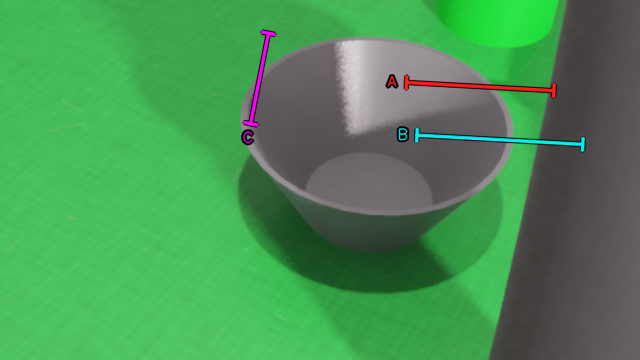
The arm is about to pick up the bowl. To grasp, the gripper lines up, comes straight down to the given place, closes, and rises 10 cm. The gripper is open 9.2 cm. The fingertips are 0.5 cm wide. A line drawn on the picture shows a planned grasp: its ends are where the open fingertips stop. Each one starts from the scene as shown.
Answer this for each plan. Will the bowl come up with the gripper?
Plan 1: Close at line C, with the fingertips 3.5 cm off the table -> No.
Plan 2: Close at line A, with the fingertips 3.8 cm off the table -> No.
